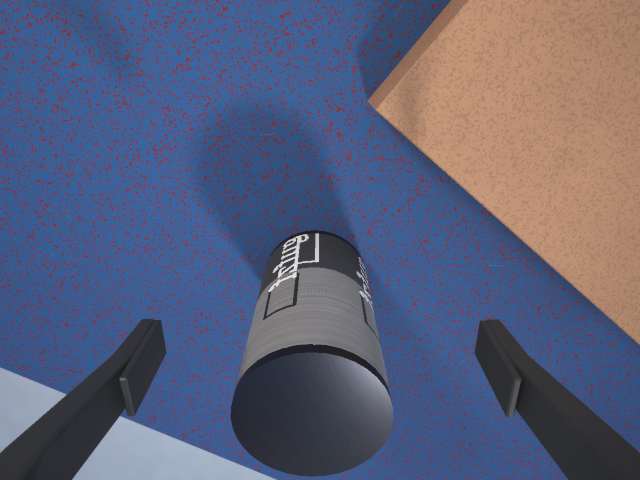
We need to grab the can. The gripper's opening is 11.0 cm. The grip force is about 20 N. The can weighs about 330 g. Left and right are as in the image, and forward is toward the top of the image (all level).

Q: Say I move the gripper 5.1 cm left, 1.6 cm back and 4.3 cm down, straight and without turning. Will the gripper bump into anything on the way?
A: Yes.
